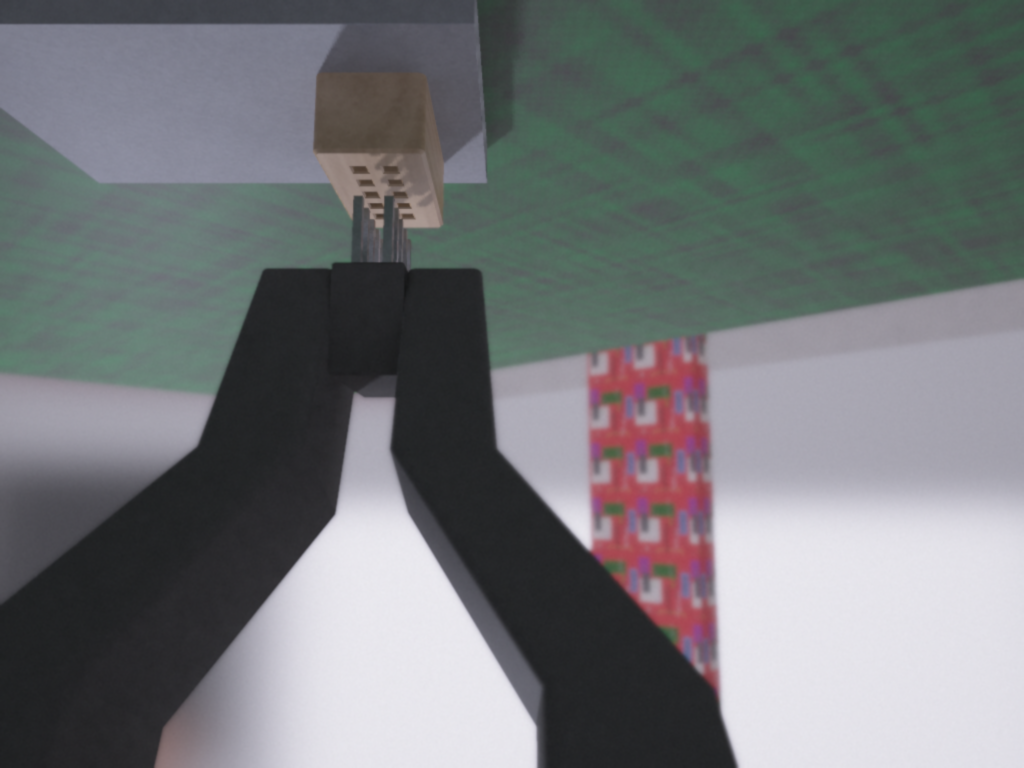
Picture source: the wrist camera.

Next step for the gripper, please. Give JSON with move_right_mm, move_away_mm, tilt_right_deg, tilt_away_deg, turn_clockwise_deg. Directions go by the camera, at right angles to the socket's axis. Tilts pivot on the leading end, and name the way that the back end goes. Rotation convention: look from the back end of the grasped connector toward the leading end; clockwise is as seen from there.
{"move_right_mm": 0.0, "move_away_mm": -0.1, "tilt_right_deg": 0, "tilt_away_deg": 0, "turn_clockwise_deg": 0}
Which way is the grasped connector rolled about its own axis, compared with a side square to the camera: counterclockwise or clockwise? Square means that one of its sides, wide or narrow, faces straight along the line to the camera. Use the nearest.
counterclockwise
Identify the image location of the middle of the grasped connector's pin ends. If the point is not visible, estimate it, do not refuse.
(384,220)
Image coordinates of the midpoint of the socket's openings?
(385,194)
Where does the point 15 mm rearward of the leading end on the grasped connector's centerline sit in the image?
(381,338)
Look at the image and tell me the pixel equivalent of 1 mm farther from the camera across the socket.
3.3
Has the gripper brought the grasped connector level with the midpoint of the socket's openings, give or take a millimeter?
no
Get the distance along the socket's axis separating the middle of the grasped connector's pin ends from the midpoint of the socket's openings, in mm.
3
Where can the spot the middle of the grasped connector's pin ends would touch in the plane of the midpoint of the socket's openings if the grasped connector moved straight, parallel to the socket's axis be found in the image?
(385,195)
